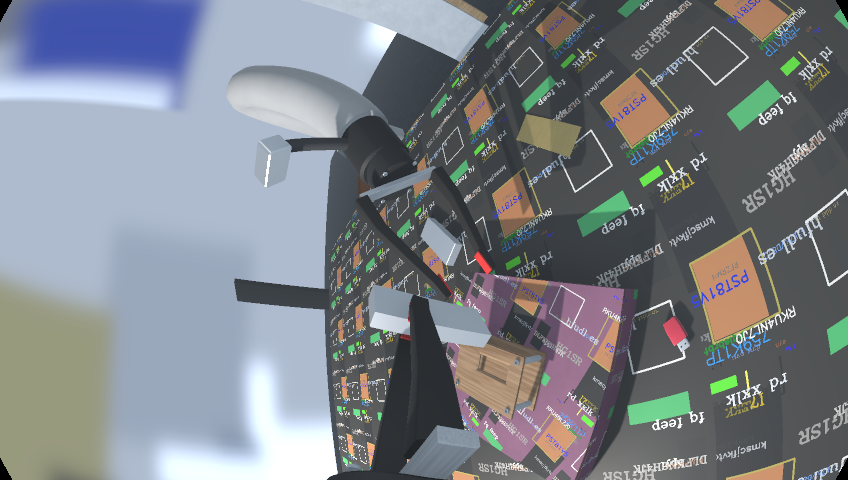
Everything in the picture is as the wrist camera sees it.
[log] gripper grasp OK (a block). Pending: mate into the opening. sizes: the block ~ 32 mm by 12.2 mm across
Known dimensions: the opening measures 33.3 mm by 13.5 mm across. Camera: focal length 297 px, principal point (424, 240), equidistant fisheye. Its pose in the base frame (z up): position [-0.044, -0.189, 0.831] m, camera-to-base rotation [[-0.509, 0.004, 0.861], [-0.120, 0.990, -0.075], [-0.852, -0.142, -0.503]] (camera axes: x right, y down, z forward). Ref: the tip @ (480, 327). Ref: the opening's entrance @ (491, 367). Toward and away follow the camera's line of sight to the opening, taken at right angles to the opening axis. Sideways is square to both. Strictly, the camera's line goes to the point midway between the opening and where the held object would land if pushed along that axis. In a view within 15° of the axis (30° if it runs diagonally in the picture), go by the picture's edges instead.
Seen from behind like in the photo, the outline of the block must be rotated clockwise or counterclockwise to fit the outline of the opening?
counterclockwise
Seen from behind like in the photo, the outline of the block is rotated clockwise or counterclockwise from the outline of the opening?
clockwise
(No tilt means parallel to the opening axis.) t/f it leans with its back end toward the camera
false
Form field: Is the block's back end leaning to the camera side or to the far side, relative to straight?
The back end leans 8° to the far side.
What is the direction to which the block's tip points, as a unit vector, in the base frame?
[-0.20, 0.15, -0.97]
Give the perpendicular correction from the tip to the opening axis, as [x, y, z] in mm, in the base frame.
[-2.5, 33.6, 0.0]
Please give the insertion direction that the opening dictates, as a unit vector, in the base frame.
[0.00, 0.00, -1.00]
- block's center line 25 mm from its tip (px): (452, 322)
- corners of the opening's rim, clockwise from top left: (479, 353), (508, 365), (505, 382), (477, 368)
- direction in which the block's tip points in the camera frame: [0.91, 0.29, 0.31]
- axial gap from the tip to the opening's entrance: 16.4 mm
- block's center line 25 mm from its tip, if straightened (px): (454, 329)
